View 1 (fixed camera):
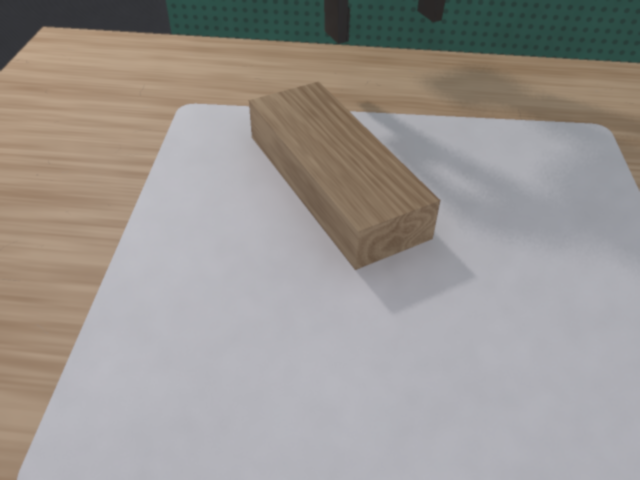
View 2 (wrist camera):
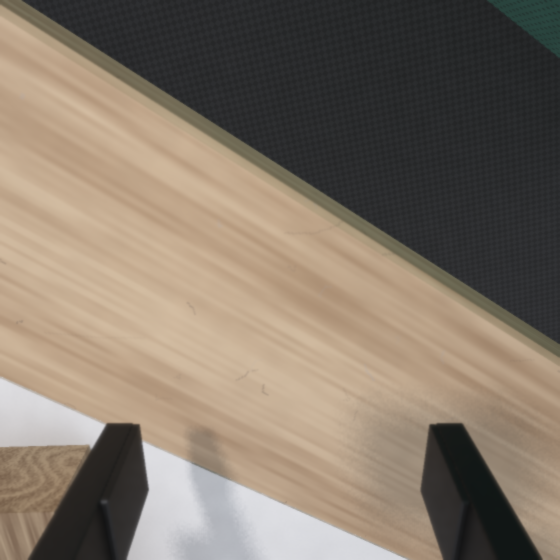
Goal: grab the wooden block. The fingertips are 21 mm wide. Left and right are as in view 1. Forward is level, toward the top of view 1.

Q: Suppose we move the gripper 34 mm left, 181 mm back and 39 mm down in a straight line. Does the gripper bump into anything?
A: Yes.
